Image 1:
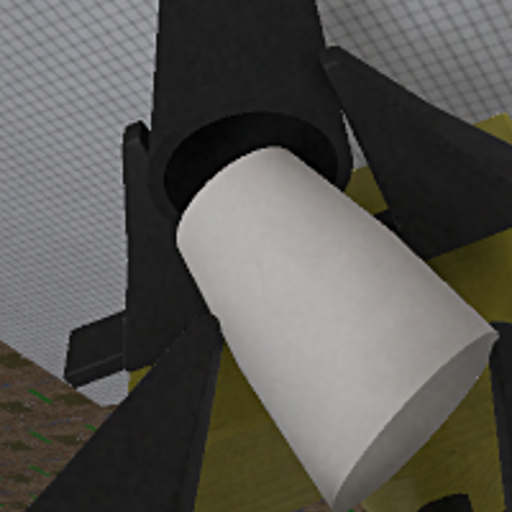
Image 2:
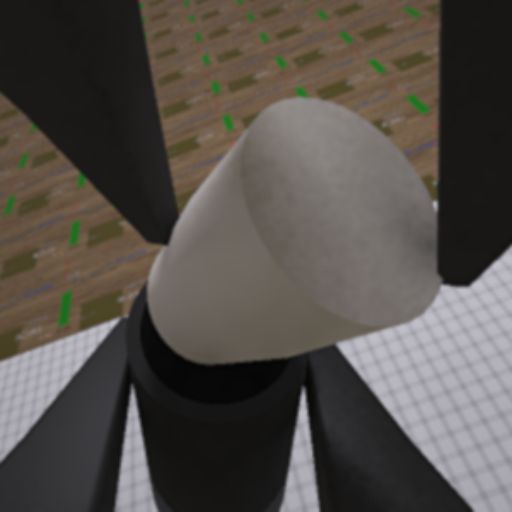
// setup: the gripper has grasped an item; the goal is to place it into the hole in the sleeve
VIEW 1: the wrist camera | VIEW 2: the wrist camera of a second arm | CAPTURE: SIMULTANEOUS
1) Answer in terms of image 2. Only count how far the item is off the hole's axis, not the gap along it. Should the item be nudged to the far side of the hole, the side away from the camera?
No

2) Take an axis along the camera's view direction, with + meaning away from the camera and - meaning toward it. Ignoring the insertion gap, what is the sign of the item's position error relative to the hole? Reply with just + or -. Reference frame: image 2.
+

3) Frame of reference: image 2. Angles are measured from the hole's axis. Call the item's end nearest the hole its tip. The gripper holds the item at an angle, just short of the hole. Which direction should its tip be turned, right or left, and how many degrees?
Right, 25.3 degrees

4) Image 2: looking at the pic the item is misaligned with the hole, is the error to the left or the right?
to the left

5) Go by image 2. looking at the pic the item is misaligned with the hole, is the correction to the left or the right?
to the right

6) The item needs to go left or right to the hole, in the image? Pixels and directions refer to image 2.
Right

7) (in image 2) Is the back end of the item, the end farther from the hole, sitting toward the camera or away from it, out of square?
Toward the camera

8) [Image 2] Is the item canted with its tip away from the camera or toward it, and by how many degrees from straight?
Tip away from the camera, 19.3°

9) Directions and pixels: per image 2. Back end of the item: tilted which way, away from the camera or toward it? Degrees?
Toward the camera, 19.3°
